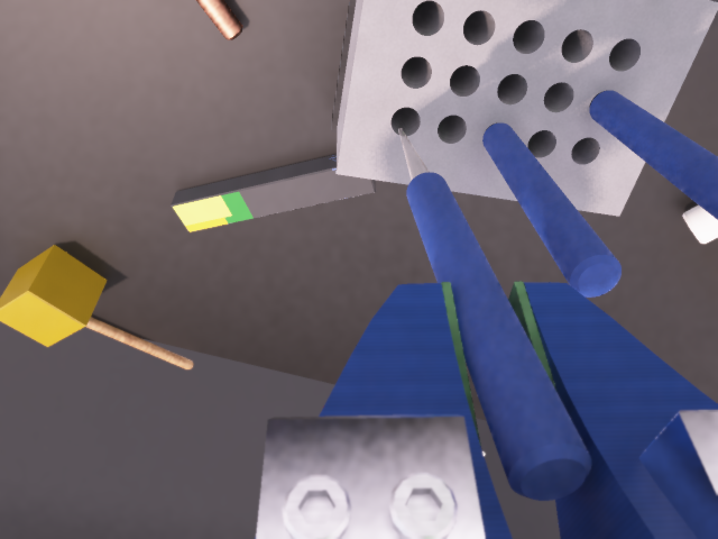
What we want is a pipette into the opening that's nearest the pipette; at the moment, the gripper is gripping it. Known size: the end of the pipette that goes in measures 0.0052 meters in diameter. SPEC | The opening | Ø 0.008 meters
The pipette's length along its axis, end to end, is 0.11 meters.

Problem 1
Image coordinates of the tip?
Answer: [400, 129]

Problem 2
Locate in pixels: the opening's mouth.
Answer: [405, 122]

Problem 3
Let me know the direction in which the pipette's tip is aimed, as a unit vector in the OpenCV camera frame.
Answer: [-0.08, -0.54, 0.84]

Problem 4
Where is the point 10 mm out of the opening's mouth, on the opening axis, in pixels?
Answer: [409, 134]

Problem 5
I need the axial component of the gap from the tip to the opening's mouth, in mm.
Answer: 2 mm

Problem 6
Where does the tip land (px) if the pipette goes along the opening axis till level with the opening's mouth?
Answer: [399, 126]

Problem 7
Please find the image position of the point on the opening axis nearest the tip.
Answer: [406, 124]

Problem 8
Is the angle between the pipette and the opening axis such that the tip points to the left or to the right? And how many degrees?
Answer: left, 3°

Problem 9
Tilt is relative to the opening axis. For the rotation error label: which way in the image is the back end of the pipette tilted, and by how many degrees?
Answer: Right, 3°

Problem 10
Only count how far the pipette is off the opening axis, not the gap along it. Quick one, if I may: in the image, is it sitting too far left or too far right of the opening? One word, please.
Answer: left

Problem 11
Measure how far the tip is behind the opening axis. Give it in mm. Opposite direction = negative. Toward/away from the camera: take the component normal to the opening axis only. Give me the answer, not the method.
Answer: 1
